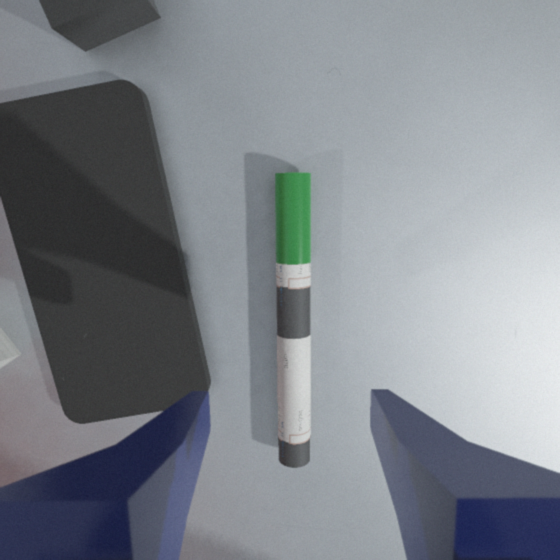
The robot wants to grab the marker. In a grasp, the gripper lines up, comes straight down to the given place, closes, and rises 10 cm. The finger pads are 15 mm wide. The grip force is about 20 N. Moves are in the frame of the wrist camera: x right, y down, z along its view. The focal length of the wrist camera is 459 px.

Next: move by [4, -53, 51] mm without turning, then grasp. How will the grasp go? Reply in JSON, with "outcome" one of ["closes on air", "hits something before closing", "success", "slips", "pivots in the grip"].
{"outcome": "success"}

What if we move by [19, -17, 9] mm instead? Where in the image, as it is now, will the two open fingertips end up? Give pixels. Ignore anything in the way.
[264, 358] and [416, 356]

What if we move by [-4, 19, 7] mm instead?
[201, 456] and [354, 455]

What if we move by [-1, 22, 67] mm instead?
[227, 415] and [341, 414]

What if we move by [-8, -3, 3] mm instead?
[189, 400] and [346, 398]

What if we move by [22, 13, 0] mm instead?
[270, 446] and [431, 445]

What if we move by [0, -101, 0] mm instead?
[209, 125] and [370, 122]
